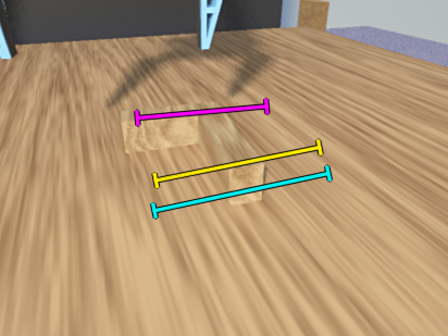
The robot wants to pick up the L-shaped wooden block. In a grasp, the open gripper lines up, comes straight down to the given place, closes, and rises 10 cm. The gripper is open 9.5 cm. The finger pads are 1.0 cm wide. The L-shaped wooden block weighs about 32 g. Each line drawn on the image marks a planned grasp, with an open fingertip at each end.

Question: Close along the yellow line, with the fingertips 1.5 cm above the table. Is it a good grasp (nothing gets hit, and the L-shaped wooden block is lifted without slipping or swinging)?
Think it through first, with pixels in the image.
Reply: Open fingertips: [155, 180] and [319, 147]
Way in: clear.
The fingers overlap it by 0.7 cm from their tips.
Width at the pads: 1.7 cm
Once gripped, the pads press on it head-on.
Weight: about 32 g
Center of mass: [198, 138], 4.4 cm horizontally from the middle of where it's gripped
The pads can hold that.
Answer: Yes.
